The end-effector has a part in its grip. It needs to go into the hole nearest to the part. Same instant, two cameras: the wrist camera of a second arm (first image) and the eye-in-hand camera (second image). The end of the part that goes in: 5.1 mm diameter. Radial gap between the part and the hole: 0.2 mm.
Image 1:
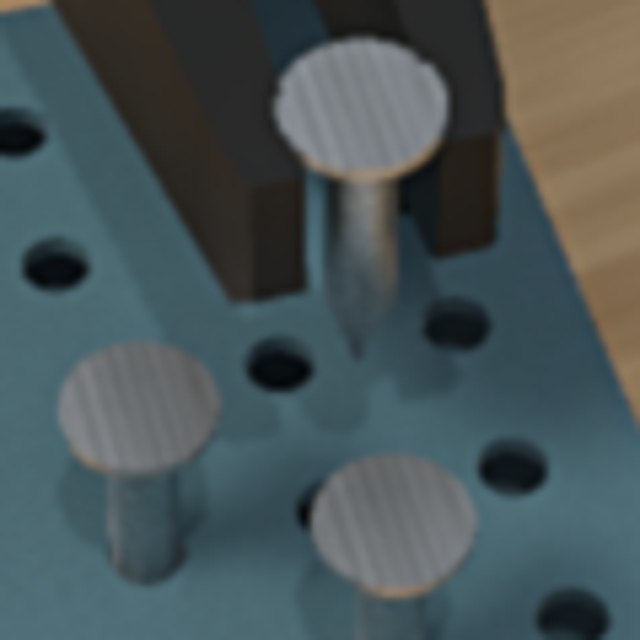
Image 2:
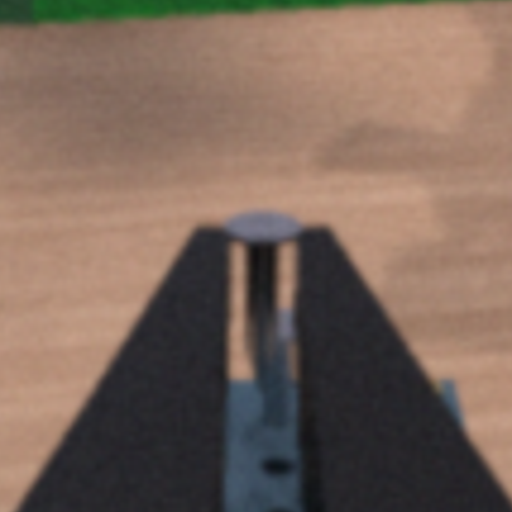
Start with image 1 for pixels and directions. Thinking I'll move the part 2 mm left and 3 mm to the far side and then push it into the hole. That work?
No. That move goes the wrong way. Move the part 2 mm left and 3 mm to the near side. Then slide it straight in.
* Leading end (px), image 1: [359, 358]
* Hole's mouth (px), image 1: [332, 510]
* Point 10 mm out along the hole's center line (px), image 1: [333, 432]
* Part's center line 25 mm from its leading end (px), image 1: [361, 135]
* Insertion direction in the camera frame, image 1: [-0.05, 0.60, 0.80]
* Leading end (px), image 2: [261, 392]
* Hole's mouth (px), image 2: [277, 466]
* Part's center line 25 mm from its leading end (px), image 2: [262, 245]
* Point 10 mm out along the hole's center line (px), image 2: [277, 413]
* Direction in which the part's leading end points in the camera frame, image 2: [-0.01, 0.91, 0.42]
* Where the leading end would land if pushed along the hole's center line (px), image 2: [261, 474]
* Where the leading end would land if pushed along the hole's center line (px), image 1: [356, 478]
